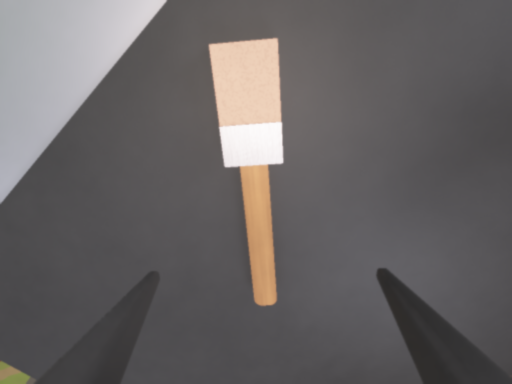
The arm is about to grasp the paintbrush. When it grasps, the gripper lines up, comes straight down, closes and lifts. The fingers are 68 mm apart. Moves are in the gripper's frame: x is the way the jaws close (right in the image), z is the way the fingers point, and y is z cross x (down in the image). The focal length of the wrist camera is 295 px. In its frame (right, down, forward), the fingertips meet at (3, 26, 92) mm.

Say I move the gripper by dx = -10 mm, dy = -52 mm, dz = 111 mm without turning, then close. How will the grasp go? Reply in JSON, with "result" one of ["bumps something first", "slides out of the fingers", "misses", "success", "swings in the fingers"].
{"result": "success"}

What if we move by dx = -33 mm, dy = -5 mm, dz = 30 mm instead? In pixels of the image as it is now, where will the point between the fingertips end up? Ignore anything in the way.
(182, 216)

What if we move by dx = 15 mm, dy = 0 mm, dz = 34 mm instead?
(301, 218)
